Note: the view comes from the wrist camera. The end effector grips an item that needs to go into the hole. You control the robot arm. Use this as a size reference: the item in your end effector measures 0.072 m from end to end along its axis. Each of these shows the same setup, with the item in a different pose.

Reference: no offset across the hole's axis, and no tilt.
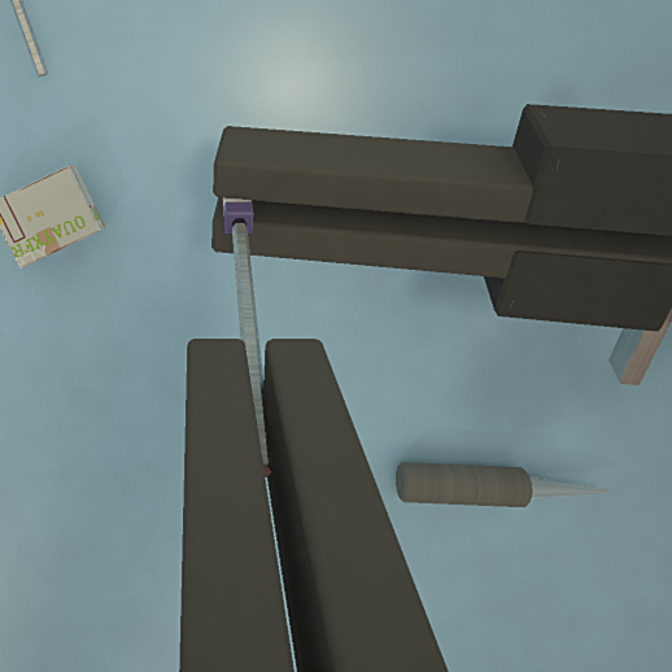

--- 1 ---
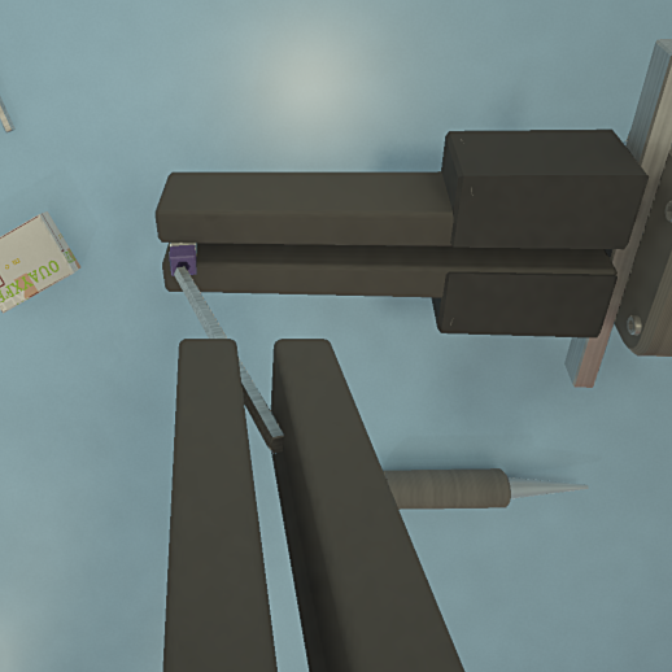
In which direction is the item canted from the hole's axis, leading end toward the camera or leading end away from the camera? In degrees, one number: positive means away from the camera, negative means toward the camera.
+14
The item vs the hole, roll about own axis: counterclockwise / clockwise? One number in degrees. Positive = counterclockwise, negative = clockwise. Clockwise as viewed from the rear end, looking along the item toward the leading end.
-3
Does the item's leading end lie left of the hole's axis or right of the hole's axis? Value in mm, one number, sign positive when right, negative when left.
-1
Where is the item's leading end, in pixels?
[180, 272]
